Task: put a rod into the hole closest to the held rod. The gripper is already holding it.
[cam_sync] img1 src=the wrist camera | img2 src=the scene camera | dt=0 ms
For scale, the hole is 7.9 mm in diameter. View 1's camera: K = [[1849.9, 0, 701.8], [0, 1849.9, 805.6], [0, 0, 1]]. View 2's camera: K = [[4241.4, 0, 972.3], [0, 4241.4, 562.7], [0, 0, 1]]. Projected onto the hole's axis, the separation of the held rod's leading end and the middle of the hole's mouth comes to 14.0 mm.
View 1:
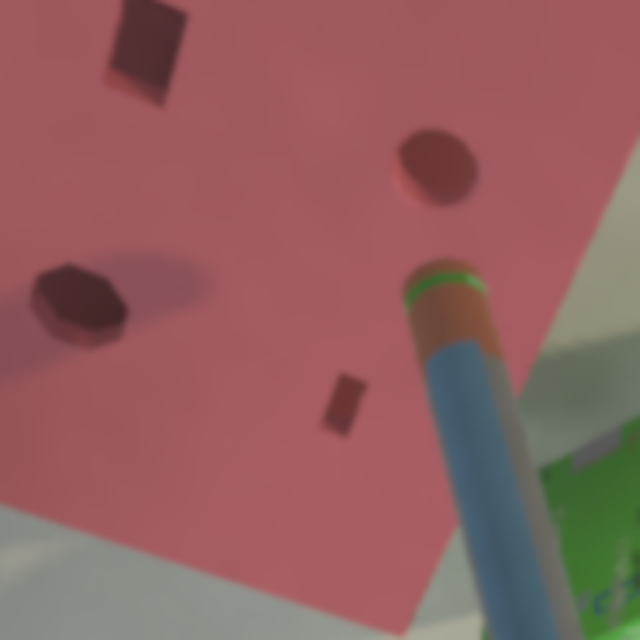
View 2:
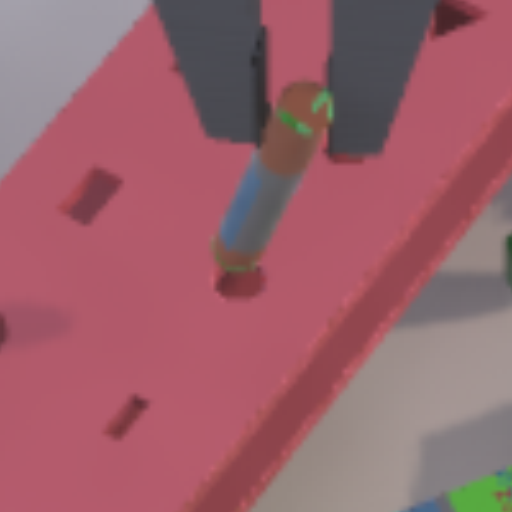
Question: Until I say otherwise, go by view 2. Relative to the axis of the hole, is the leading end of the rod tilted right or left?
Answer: Left
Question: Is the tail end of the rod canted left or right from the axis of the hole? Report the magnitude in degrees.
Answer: 10 deg right
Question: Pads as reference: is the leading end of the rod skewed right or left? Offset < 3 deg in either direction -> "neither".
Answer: Left
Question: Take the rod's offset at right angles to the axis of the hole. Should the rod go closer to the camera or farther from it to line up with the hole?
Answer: Farther
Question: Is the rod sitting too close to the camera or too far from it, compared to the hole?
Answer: Too close
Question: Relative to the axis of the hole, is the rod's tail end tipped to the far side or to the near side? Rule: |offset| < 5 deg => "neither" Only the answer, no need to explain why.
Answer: Near side
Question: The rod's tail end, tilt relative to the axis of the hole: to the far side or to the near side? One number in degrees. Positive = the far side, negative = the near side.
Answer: -18
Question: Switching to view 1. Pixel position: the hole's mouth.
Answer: (435, 171)
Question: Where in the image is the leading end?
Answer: (441, 284)
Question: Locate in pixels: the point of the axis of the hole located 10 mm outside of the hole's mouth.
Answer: (424, 225)
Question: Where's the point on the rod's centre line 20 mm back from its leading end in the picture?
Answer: (485, 449)
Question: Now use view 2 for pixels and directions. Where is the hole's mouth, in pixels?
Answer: (239, 277)
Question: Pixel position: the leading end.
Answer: (236, 250)
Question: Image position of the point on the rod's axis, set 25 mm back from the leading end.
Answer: (258, 204)
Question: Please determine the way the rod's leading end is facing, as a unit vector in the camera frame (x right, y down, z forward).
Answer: [-0.29, 0.20, 0.94]
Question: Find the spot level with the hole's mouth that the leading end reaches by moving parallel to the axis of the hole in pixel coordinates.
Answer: (244, 299)
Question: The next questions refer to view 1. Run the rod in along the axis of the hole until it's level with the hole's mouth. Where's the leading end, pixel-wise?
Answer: (454, 207)
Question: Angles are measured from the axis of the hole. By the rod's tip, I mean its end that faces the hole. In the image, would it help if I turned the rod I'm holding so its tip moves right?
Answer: Yes
